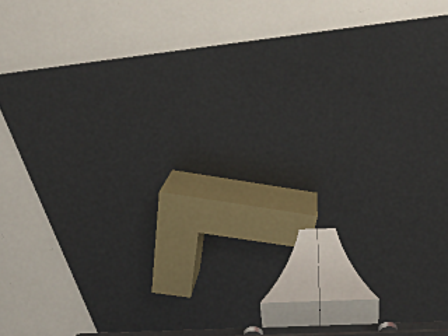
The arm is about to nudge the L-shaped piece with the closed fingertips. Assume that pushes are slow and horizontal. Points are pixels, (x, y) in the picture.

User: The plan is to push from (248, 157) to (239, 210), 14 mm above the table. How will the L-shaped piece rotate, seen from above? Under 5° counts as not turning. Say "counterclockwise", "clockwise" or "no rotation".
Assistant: clockwise
